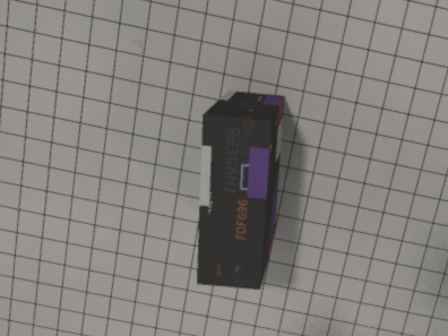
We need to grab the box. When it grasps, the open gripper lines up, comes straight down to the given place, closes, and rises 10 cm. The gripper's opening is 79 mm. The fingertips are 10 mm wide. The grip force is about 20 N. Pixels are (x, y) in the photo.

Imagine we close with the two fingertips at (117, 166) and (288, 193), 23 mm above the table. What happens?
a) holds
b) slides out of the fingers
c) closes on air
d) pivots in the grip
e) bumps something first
a
